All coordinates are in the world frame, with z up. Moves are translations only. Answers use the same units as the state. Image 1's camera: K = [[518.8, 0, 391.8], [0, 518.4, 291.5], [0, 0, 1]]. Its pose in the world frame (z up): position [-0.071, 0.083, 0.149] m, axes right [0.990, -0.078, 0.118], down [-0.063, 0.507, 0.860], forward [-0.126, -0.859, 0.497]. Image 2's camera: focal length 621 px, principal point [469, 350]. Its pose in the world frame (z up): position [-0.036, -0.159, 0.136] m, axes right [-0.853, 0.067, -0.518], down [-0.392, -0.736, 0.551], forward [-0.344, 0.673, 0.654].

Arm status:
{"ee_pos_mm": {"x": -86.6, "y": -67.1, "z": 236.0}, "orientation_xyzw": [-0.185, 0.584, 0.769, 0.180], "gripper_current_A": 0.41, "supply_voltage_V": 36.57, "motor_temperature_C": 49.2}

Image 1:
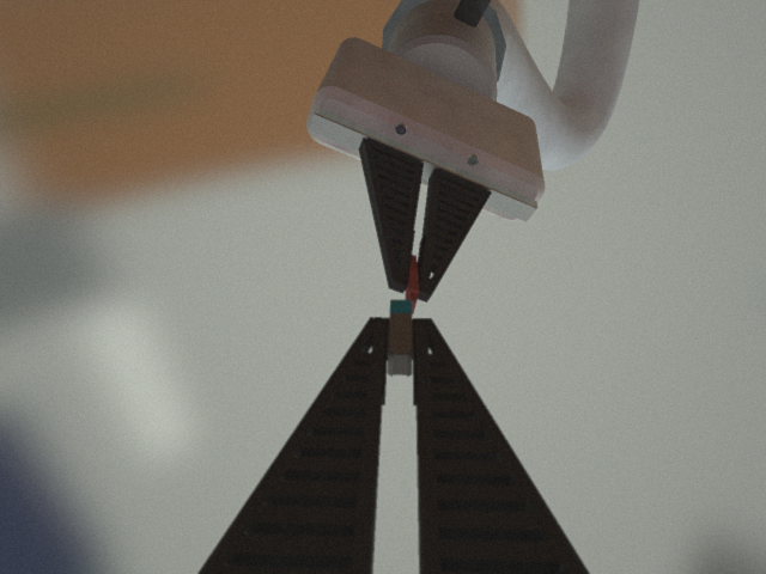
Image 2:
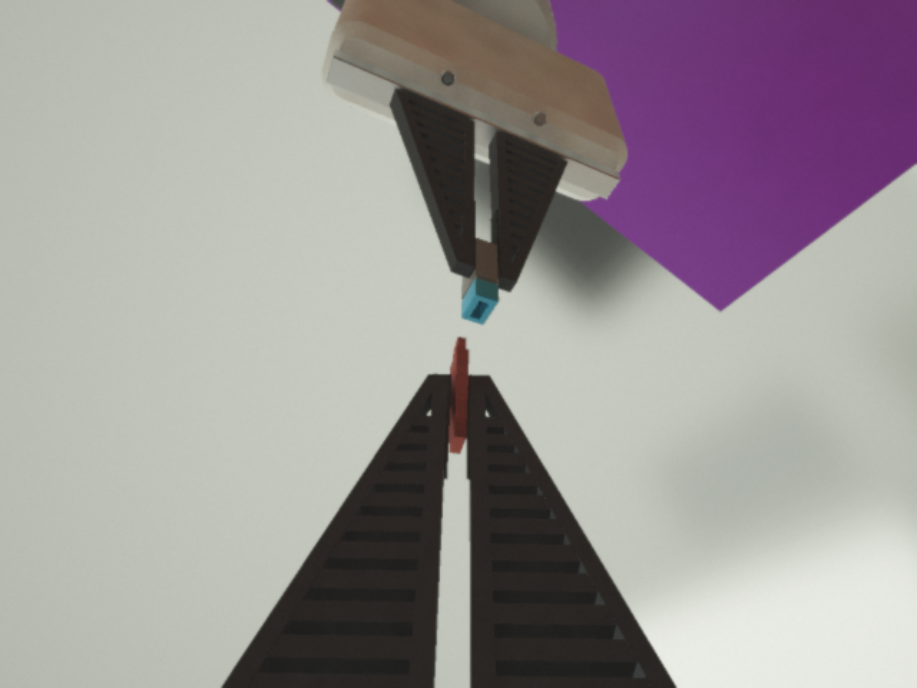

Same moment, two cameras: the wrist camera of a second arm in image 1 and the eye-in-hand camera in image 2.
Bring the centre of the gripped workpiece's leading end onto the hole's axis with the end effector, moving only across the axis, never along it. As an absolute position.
{"x": -89.4, "y": -66.8, "z": 231.2}

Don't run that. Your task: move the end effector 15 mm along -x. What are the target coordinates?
{"x": -101.6, "y": -67.1, "z": 236.0}
